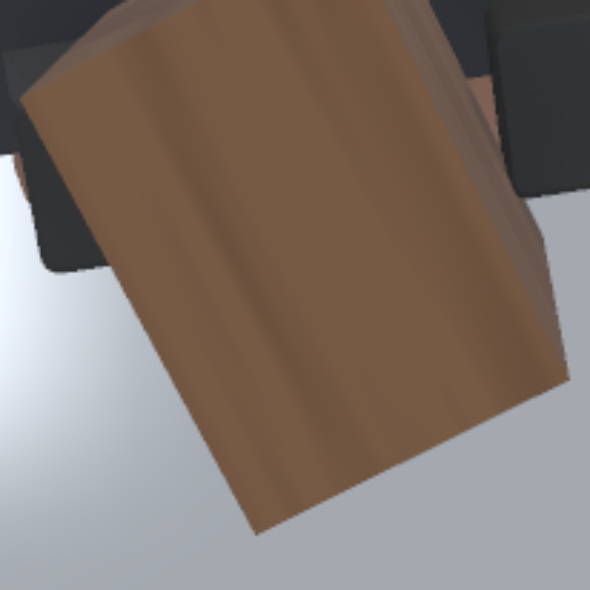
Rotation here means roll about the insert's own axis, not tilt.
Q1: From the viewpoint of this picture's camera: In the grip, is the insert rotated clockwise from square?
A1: No

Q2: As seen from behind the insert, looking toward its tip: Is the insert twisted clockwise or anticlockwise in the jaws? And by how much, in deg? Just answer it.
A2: Clockwise, 18°

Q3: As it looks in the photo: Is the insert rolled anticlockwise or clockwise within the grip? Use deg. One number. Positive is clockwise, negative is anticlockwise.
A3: -18
